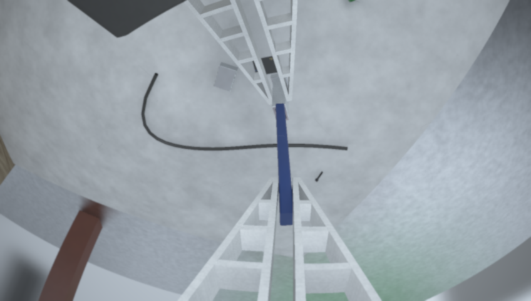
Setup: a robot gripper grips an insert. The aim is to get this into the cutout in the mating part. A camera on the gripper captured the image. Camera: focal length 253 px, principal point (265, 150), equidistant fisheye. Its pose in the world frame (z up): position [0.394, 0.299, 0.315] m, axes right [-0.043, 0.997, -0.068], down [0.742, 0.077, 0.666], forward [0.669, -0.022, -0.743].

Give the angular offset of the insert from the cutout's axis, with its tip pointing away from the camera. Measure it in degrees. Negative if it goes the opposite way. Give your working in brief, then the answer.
If it were straight, the insert would be seen about 37° from end-on
It's seen about 34° from end-on
Its back end leans 37 - 34 = 3° toward the camera, so its tip points away from the camera
Final answer: 3
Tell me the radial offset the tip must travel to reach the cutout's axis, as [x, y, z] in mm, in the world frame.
[3.5, 0.8, -0.3]
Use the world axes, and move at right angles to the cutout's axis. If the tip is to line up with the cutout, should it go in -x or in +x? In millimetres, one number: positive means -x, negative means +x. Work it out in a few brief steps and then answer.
Move right ≈ 0.5 mm, along [-0.08, 1.00, -0.02]
Move away from the camera ≈ 3.6 mm, along [0.99, 0.08, -0.07]
x: 0.5 × -0.08 + 3.6 × 0.99 = 3.5 mm
Final answer: -3.5
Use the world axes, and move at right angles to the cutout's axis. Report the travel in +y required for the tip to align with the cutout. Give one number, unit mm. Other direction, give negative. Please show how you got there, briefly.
Move right ≈ 0.5 mm, along [-0.08, 1.00, -0.02]
Move away from the camera ≈ 3.6 mm, along [0.99, 0.08, -0.07]
y: 0.5 × 1.0 + 3.6 × 0.08 = 0.8 mm
Final answer: 0.8
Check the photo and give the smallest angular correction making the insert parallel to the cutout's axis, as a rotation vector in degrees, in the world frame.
[2, 3, 0]
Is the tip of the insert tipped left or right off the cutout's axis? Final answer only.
Left
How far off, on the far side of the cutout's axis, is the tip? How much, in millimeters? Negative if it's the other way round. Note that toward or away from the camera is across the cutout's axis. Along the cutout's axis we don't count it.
-3.6
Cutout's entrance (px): (280, 113)
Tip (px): (280, 109)
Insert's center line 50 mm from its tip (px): (283, 163)
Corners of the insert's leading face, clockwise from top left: (275, 103), (284, 103), (284, 116), (275, 116)
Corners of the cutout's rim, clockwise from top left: (274, 108), (283, 106), (287, 118), (278, 120)
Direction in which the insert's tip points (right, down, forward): [0.01, -0.69, 0.73]
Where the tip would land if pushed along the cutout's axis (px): (280, 109)
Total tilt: 3 deg
